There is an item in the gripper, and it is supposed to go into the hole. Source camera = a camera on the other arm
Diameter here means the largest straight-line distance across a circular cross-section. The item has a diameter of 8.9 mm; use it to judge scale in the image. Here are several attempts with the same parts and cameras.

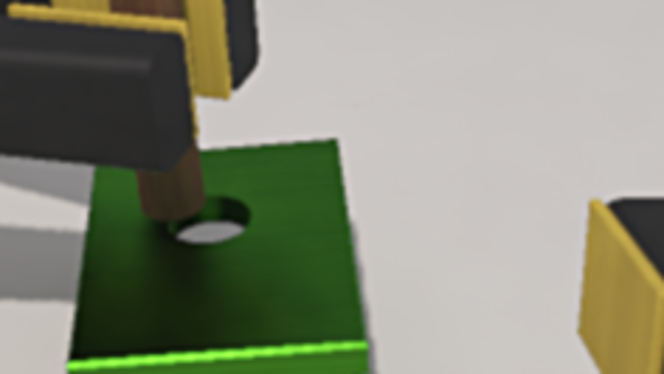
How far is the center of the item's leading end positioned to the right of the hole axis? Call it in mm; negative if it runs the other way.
-5
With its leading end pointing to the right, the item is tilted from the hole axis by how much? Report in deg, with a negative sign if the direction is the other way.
0

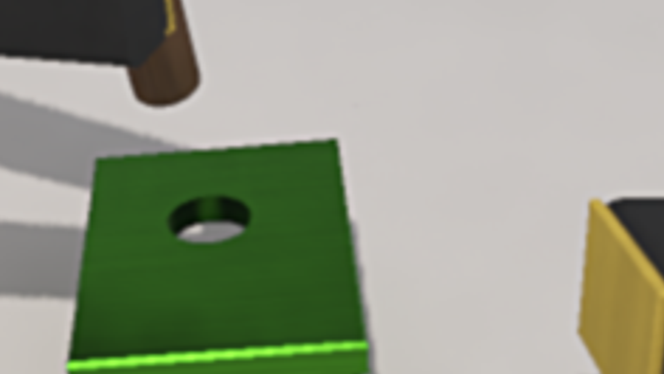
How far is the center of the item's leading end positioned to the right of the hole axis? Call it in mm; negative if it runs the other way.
-3
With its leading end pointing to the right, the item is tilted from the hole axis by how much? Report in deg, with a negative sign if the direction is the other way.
6

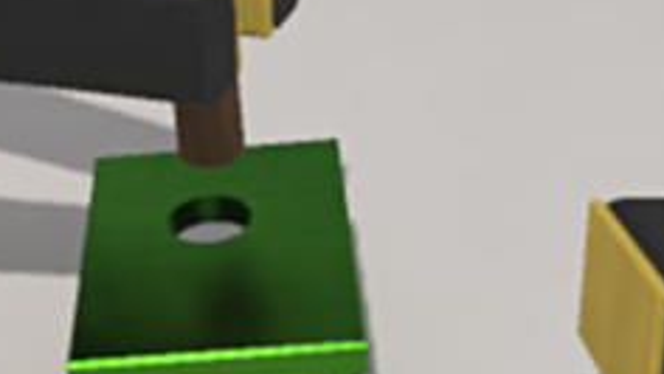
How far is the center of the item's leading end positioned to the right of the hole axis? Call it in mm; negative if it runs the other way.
1
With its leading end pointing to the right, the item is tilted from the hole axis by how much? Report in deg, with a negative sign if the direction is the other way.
0

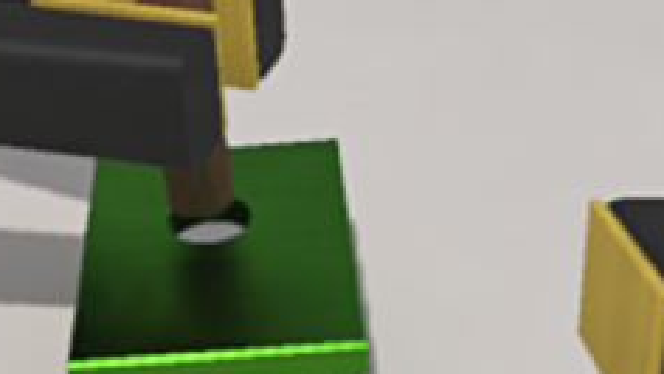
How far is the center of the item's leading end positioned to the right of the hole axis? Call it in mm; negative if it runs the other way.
-1
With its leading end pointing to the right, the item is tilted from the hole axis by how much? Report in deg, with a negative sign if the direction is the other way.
1

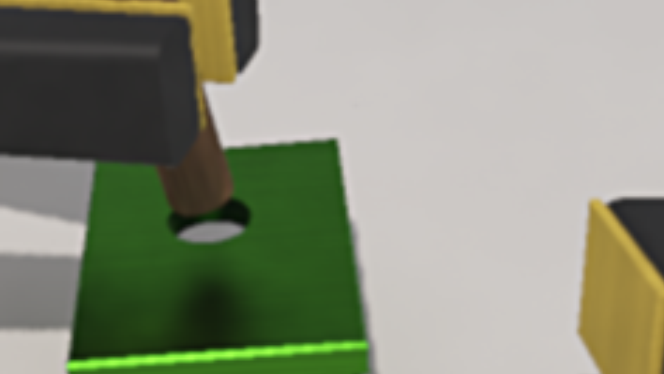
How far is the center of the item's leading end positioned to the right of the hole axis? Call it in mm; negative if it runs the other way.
-1
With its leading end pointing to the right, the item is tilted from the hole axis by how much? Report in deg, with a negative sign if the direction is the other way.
9

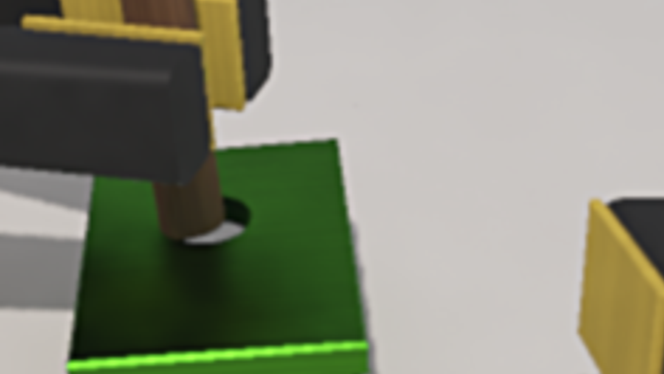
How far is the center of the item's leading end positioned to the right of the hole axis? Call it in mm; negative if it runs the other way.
-2
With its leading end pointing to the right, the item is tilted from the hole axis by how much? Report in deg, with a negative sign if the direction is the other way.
2

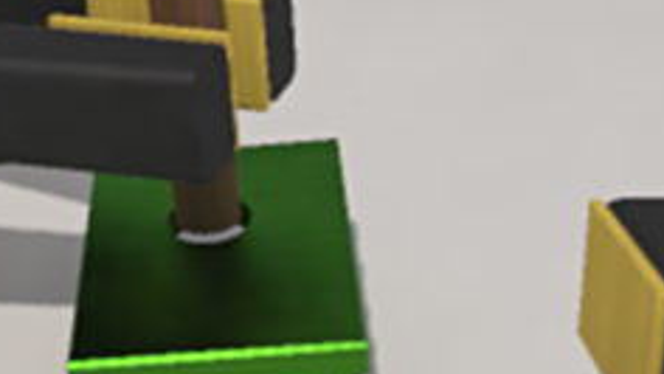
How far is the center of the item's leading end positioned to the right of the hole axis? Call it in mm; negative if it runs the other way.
0
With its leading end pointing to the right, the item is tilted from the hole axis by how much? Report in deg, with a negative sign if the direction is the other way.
0

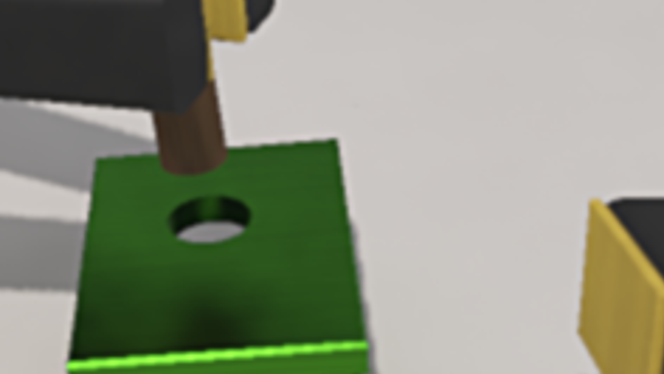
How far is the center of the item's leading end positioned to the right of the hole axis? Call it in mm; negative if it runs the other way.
-1
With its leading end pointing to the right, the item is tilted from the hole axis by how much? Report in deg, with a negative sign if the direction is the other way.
3
